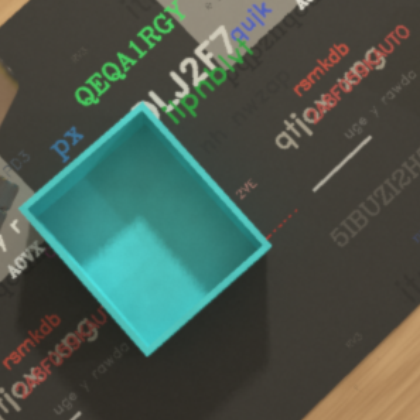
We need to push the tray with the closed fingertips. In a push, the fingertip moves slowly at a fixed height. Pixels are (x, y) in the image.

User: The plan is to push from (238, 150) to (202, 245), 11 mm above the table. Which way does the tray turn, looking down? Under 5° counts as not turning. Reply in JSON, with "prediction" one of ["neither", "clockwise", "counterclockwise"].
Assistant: {"prediction": "clockwise"}
